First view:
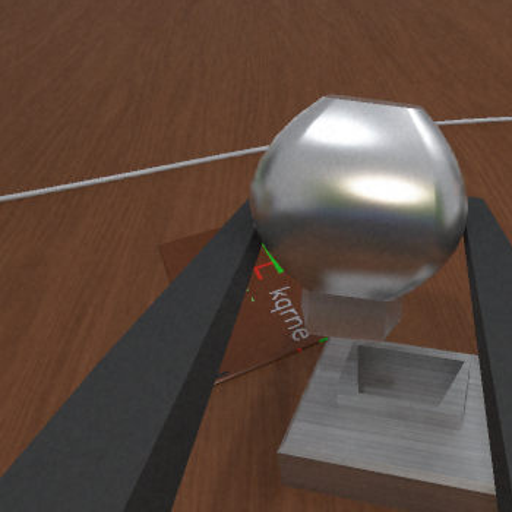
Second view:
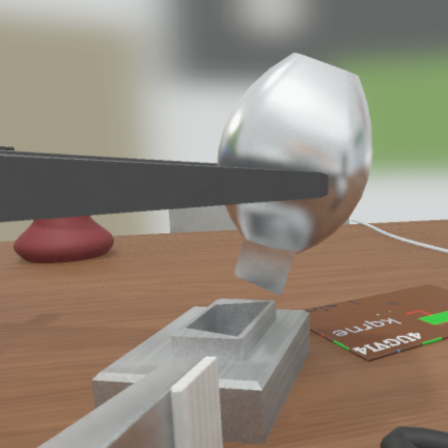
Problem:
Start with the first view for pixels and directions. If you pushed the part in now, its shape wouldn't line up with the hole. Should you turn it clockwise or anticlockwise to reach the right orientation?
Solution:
Turn it clockwise.
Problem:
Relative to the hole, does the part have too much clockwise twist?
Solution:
No.
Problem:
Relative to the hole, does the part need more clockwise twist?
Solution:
Yes.
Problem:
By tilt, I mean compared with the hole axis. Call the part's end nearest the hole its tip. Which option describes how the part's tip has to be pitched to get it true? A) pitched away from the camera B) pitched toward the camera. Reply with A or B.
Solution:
A
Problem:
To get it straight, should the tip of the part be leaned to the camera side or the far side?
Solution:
Lean it 18.6° to the far side.
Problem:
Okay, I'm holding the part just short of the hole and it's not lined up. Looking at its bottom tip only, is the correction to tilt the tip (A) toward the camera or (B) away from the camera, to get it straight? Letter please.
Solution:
B
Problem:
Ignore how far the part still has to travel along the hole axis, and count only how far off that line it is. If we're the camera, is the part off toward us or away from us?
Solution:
away from us
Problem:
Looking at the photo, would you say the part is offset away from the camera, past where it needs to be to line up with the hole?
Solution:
Yes
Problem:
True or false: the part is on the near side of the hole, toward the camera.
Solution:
False
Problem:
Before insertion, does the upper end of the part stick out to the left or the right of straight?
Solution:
right
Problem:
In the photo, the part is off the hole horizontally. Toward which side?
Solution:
The left side
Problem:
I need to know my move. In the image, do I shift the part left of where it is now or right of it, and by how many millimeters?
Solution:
Right of it, 14 mm
